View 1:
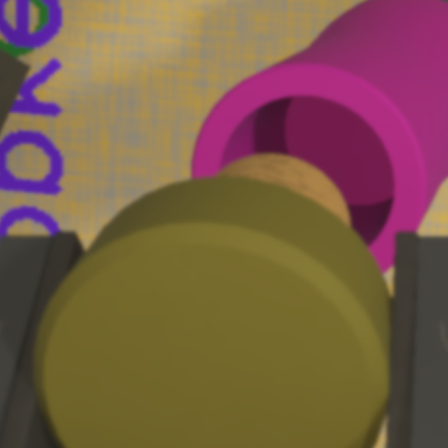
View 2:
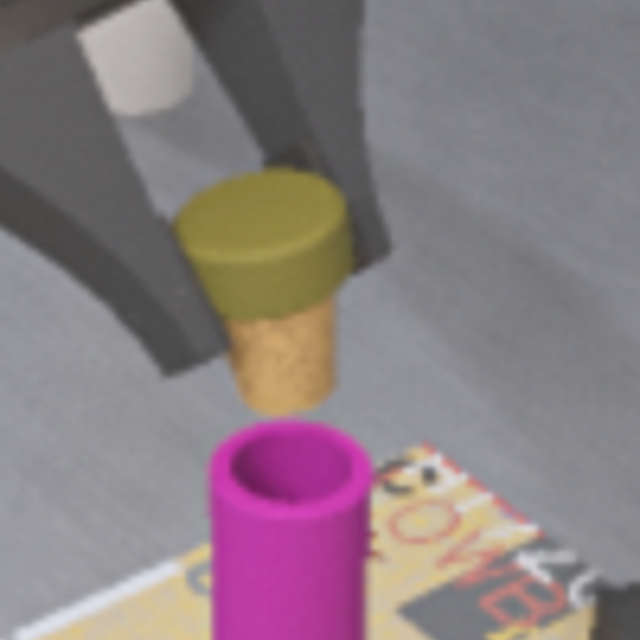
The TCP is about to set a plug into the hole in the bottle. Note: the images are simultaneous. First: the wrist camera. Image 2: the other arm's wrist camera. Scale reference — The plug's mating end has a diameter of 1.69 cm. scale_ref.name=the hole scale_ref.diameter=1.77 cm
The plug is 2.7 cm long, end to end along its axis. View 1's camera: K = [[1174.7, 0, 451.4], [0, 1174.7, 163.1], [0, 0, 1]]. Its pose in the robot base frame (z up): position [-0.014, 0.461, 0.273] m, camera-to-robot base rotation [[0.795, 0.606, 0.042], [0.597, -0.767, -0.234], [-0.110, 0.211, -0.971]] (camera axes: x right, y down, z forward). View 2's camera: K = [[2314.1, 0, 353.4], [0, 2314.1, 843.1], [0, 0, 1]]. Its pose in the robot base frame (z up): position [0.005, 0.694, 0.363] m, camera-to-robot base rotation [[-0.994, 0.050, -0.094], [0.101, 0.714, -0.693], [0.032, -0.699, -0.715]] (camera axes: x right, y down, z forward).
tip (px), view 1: (273, 226)
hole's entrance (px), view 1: (306, 183)
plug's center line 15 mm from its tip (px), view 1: (242, 306)
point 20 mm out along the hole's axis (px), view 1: (250, 239)
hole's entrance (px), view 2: (291, 466)
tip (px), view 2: (288, 387)
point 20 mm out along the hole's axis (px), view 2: (293, 348)
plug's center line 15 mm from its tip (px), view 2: (271, 293)
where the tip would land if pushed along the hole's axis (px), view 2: (287, 464)
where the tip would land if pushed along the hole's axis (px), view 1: (307, 191)
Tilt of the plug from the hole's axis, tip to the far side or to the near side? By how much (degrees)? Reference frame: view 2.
near side, 2°
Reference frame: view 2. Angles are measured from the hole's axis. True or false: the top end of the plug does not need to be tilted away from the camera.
True
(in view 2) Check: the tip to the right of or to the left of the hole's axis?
left
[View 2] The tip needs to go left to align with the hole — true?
no
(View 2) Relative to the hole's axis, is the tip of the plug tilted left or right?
right
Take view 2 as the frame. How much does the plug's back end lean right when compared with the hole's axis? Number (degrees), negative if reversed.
-10
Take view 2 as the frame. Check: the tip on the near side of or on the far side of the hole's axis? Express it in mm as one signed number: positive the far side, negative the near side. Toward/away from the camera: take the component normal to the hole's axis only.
0.5
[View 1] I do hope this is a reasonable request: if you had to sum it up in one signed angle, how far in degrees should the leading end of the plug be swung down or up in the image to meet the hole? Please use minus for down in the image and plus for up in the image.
-8°
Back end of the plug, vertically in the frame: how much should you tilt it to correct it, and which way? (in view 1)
8°, up
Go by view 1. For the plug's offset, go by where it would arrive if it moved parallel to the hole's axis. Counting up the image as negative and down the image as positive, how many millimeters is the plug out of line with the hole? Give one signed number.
+0.8 mm
